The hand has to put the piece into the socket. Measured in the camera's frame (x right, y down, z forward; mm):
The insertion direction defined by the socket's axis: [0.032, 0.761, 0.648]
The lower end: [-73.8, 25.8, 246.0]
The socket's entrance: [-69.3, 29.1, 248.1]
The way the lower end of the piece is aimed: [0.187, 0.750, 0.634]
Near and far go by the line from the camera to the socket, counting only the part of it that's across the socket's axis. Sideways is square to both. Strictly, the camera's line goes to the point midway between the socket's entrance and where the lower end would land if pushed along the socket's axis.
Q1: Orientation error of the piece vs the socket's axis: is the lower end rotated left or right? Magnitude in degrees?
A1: right, 8°
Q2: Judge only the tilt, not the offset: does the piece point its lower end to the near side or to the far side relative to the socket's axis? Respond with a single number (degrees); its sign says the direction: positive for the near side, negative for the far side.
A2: 4
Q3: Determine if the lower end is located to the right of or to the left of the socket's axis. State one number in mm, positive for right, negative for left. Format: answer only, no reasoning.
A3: -4
